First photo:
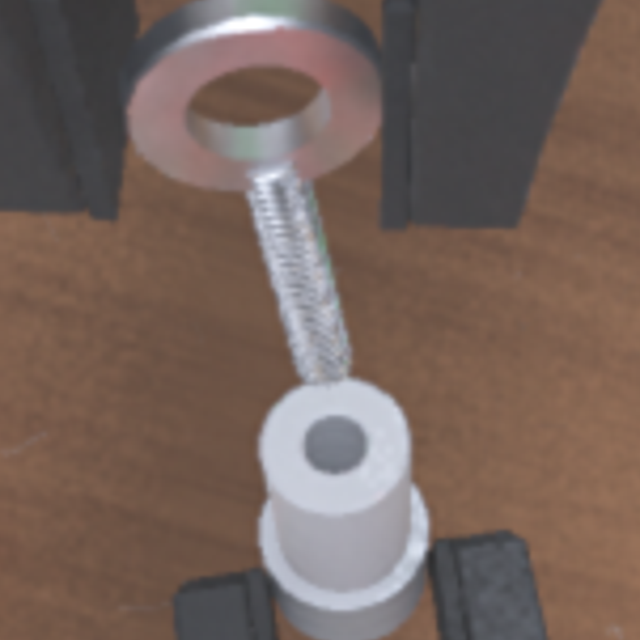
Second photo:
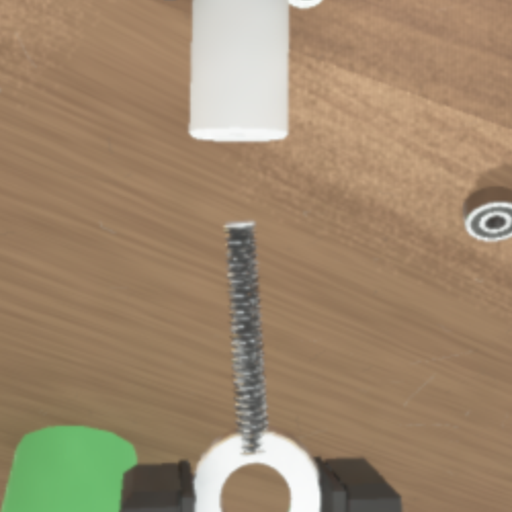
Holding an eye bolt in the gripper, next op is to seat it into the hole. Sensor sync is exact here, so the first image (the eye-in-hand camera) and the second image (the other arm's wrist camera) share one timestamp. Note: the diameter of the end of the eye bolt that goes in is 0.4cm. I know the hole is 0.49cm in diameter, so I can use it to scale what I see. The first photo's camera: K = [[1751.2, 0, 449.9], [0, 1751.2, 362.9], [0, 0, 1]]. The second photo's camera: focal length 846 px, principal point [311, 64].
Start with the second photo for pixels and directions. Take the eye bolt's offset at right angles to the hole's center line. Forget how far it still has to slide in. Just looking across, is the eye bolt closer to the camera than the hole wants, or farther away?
farther away
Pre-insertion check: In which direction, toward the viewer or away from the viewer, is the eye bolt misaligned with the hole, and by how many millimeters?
Away from the viewer, 1.8 mm
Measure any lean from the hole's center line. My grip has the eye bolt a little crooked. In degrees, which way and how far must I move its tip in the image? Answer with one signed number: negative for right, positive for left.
-4.4°
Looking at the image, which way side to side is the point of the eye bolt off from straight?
Left
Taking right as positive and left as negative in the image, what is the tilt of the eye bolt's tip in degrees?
-4.4°
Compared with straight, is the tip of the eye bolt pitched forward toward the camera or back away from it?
The tip is pitched forward toward the camera.
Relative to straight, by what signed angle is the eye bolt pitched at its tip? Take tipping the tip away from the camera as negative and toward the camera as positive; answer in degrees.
+4.3°
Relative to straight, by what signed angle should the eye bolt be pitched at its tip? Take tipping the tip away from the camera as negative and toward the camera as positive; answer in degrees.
-4.3°
